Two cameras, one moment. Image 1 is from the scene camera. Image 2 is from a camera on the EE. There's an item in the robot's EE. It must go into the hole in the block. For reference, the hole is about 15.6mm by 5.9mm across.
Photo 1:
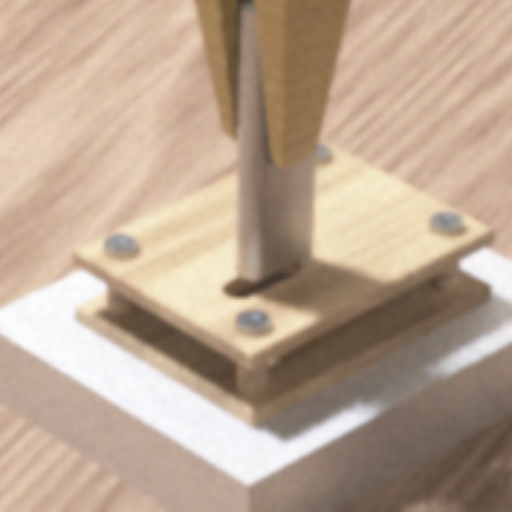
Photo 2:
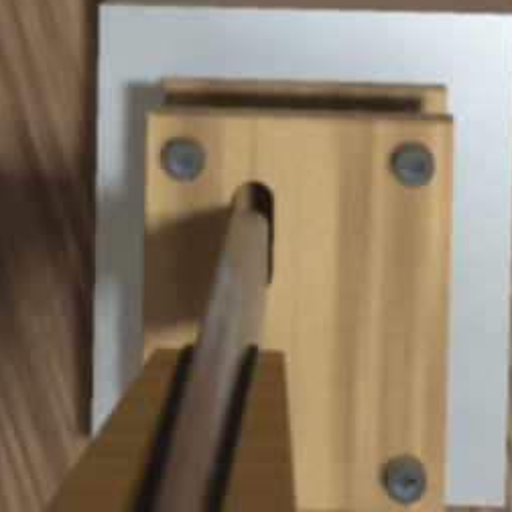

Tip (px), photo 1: (274,266)
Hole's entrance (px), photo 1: (262,278)
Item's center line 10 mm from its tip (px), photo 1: (275,211)
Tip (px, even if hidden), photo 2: (247,260)
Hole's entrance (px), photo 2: (252,237)
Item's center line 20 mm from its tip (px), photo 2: (223,373)
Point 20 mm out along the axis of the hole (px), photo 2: (227,338)
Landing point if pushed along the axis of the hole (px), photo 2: (249,254)
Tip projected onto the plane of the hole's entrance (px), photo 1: (274,273)
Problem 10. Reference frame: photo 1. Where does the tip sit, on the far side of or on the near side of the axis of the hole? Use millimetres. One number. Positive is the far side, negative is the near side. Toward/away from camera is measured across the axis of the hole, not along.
1.4
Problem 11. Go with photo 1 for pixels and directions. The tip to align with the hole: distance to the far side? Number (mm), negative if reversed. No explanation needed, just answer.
-1.4
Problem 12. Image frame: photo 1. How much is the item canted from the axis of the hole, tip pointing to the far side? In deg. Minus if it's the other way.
-2
